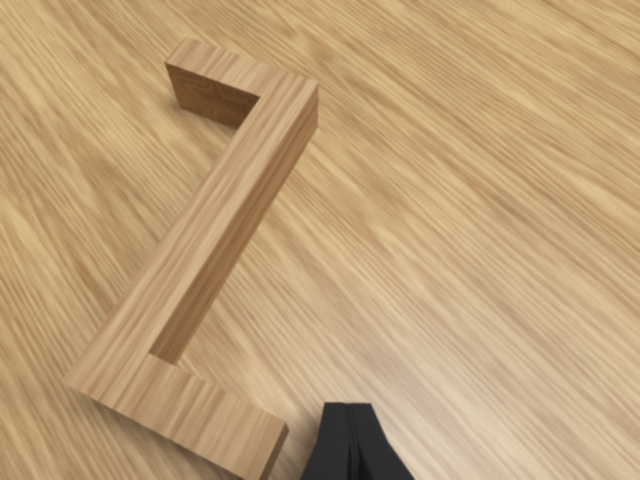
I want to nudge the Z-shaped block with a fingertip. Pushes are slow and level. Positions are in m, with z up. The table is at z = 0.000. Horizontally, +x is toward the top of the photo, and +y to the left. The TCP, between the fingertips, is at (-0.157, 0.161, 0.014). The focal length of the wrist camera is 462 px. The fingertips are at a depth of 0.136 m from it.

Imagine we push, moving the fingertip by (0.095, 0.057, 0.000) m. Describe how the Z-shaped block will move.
It slides along with almost no turn.
